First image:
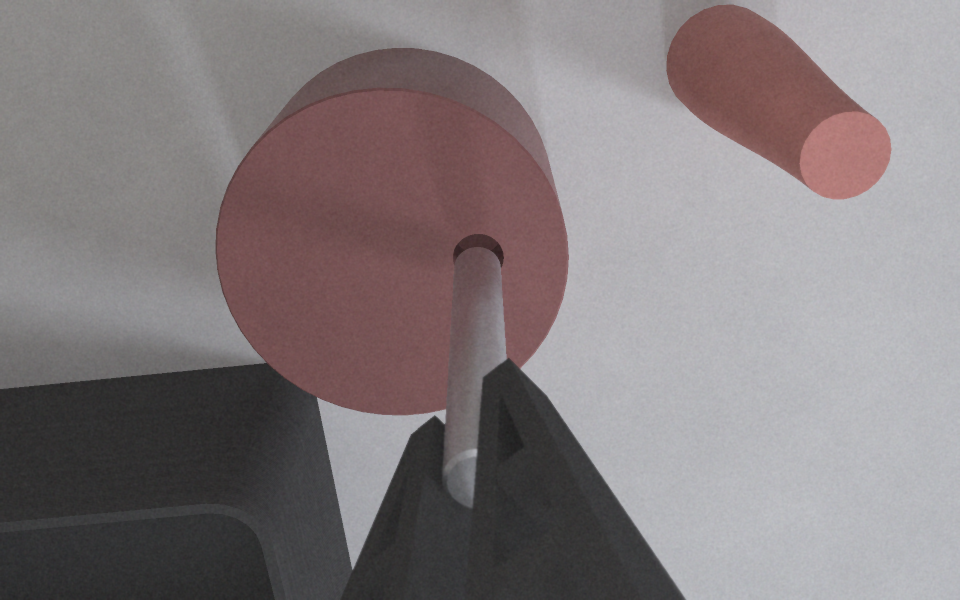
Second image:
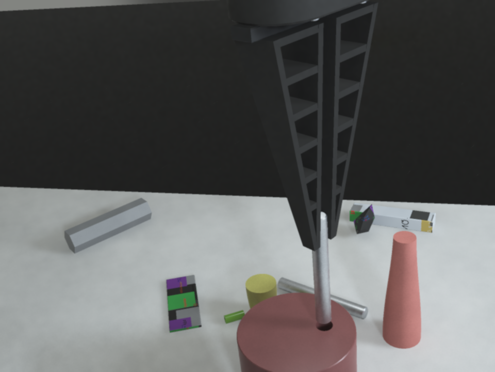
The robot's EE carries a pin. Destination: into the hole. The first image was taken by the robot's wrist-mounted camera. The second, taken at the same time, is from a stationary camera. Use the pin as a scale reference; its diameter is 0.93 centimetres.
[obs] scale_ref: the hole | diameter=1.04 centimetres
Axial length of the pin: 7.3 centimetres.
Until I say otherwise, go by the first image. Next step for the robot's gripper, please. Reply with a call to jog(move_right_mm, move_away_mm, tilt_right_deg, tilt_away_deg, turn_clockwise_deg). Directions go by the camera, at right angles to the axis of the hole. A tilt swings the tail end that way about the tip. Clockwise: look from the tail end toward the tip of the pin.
jog(0.2, -0.2, 0, 0, 0)
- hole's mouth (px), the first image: (478, 257)
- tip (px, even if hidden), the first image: (477, 267)
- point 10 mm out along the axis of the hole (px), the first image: (478, 277)
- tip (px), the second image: (323, 319)
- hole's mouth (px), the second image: (324, 325)
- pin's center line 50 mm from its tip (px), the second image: (320, 250)
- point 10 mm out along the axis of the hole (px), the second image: (323, 312)
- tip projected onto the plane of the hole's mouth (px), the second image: (323, 325)
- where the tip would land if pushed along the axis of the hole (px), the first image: (477, 258)
